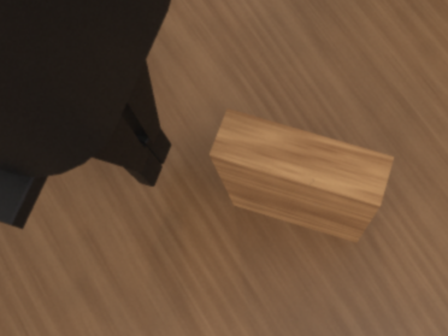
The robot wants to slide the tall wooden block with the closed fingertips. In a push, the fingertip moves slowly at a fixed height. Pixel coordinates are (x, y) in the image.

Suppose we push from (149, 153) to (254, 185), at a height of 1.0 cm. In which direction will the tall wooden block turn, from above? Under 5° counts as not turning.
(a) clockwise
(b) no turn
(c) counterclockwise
b
